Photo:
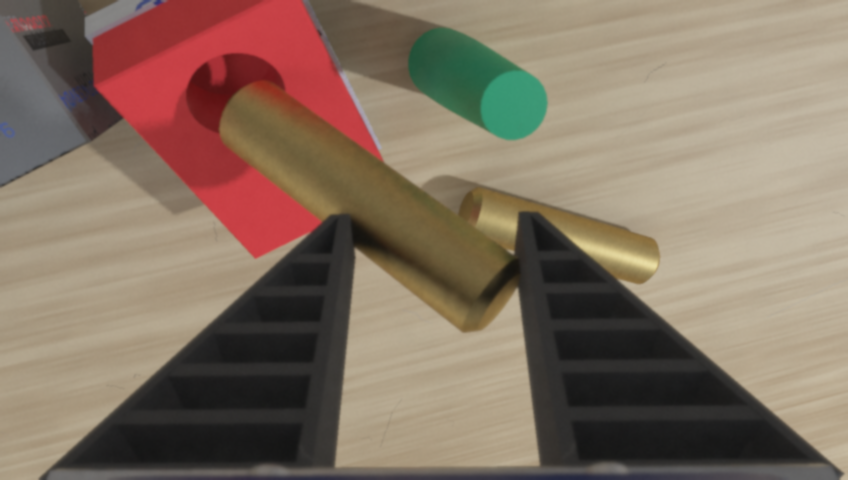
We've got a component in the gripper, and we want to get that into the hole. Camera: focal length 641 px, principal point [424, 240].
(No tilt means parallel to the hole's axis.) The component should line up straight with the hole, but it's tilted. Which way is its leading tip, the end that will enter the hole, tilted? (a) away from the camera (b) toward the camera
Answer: b
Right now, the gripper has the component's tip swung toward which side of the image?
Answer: Left
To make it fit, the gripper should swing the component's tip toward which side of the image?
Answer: Right
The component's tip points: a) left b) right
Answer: a
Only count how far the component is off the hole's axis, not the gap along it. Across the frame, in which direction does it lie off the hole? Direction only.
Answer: right
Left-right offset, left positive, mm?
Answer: -0.8 mm
